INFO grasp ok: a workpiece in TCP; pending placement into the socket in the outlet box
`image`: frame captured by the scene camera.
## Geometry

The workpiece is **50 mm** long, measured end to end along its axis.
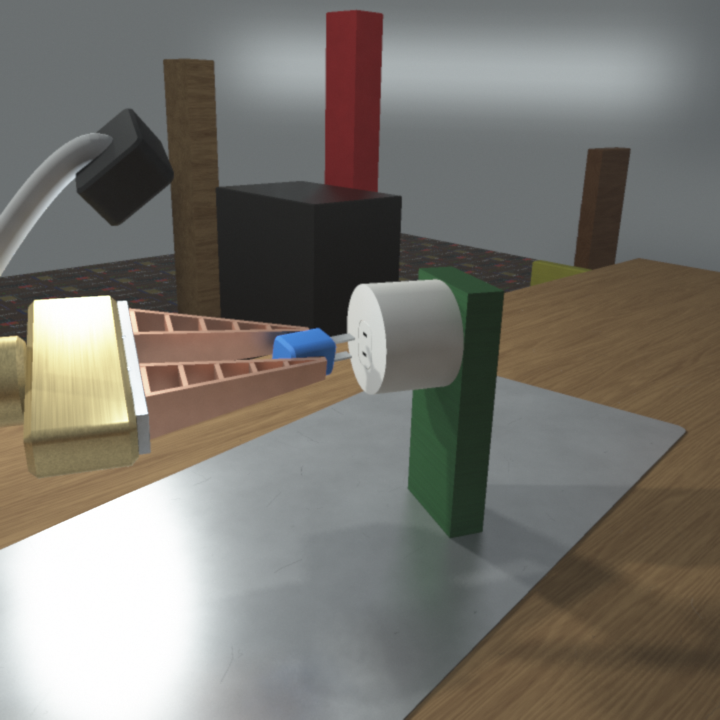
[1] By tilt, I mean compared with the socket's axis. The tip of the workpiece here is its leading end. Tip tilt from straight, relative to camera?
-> 16.3° away from the camera.
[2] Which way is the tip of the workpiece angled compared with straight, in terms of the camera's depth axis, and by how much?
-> Away from the camera, 16.3°
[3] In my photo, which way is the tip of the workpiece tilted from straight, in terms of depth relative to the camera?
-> Away from the camera
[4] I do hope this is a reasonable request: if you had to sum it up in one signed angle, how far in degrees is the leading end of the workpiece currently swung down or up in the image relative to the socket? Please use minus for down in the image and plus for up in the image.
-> +5.6°
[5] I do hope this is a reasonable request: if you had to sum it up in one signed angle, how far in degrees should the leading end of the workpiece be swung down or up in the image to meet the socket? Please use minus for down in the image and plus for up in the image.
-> -5.6°
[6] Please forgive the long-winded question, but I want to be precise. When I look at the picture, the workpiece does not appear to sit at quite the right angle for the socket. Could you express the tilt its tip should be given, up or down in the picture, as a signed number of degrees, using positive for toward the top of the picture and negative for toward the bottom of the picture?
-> -5.6°
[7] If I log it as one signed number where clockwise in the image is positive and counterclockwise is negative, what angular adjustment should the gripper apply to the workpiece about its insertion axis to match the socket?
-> -12.5°
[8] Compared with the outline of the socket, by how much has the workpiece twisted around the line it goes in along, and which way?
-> Clockwise, 12.5°.
